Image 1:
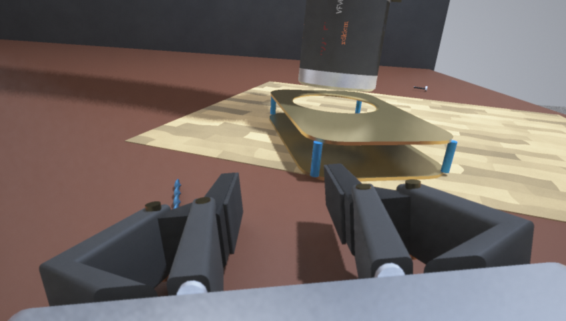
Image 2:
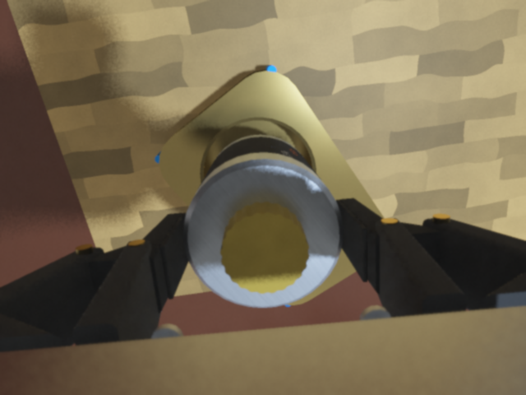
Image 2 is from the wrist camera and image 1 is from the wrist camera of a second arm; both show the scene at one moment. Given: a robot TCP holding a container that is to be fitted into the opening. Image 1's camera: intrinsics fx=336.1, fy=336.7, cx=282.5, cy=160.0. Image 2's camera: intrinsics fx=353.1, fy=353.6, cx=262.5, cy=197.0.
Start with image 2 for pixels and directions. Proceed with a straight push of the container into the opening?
No. Tilt the container's tail end 5° farther from the camera, pivoting on its leading end. Then push it straight in.
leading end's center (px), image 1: (335, 86)
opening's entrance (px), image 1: (334, 102)
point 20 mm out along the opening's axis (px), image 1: (337, 76)
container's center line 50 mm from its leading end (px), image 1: (345, 18)
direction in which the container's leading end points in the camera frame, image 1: [-0.09, 0.95, 0.30]
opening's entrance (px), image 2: (258, 176)
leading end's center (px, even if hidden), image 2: (259, 186)
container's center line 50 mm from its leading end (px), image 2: (262, 215)
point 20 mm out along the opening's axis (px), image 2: (259, 187)
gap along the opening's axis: 13 mm
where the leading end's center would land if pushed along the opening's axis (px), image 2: (259, 179)
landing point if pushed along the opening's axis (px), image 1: (333, 102)
